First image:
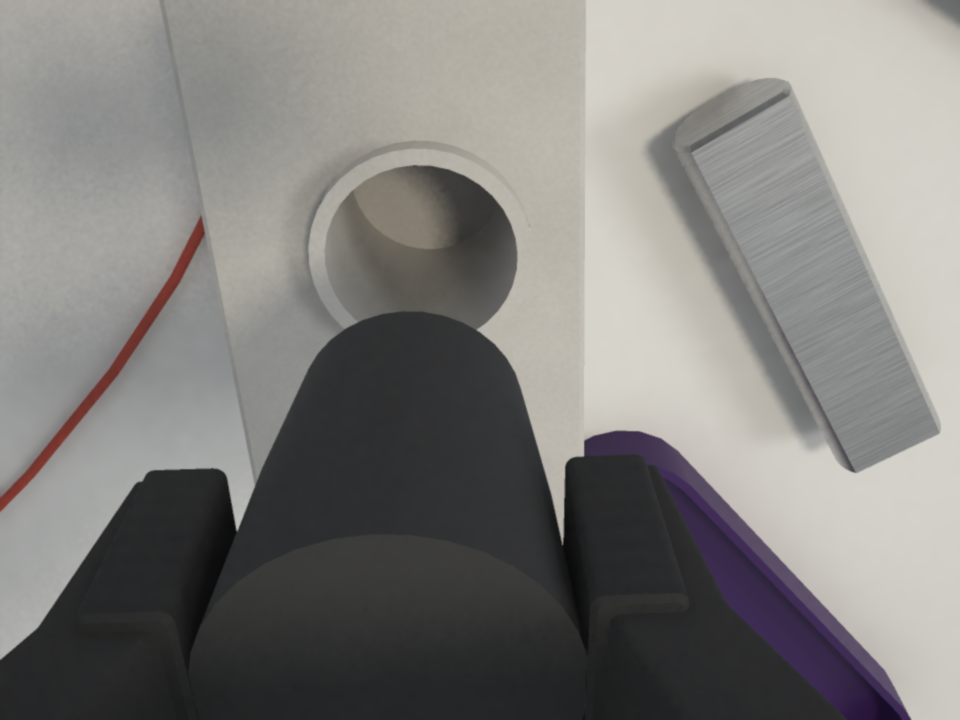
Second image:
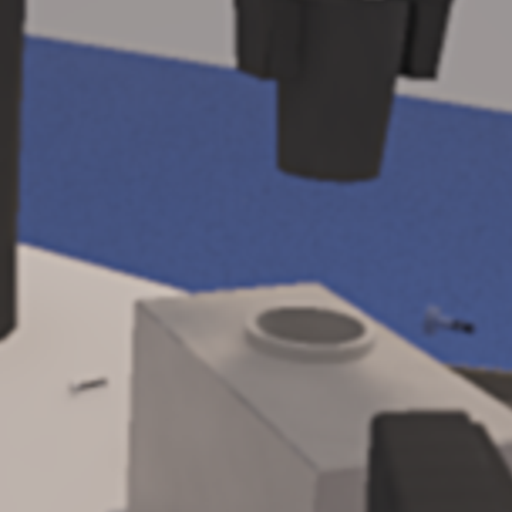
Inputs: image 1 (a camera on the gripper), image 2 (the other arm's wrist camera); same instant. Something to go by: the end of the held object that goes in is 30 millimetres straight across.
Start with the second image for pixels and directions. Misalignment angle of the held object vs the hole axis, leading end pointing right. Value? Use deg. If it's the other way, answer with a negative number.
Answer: 0
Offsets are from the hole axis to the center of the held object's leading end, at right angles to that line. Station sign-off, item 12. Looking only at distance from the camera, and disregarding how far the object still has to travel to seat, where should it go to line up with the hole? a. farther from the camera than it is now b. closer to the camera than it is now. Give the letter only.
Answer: a
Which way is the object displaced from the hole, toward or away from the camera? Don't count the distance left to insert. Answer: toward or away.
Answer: toward
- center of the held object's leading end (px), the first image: x=412, y=411
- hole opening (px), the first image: x=421, y=259
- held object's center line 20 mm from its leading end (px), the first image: x=404, y=514
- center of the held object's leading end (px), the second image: x=328, y=170
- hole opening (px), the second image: x=310, y=324
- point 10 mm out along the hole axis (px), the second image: x=313, y=289
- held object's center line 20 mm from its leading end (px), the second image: x=335, y=92
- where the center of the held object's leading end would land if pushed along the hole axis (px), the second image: x=314, y=327
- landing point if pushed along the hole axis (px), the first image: x=422, y=272
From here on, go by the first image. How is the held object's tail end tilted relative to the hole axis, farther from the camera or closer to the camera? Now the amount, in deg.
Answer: 0°
